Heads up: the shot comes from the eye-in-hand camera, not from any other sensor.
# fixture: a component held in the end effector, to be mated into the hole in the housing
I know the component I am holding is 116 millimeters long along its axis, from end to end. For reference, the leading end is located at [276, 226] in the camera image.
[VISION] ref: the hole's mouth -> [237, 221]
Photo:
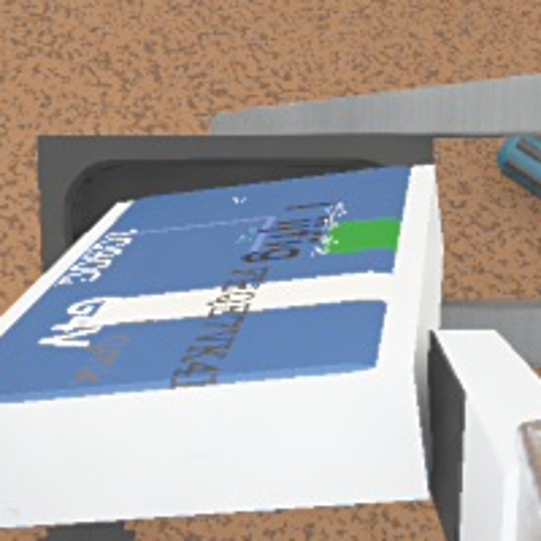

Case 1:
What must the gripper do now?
Swing the component's back end 11 deg right and 14 deg toward the top of the picture, pivoting on its leading end. Roll it 8 deg clockwise, as seen from its back end. Move the component 0.9 cm left. Then guide it straight in.
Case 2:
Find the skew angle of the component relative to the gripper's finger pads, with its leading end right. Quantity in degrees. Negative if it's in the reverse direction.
8
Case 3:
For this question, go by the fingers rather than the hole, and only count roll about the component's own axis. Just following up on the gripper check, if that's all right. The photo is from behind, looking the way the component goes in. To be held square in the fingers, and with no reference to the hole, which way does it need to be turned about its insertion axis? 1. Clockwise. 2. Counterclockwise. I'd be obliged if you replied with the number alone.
1
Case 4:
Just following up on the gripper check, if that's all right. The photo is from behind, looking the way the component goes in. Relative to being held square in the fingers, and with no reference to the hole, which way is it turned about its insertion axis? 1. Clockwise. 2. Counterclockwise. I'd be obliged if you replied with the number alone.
2
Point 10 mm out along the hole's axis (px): [237, 223]
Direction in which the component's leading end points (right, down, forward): [0.14, -0.40, 0.91]
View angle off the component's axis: 19 deg
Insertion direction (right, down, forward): [-0.04, -0.16, 0.99]
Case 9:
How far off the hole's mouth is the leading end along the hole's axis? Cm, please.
Unclear when looking along the axis: roughly 0.7 to 3.6 cm. A side view would settle it.
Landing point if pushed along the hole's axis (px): [274, 224]
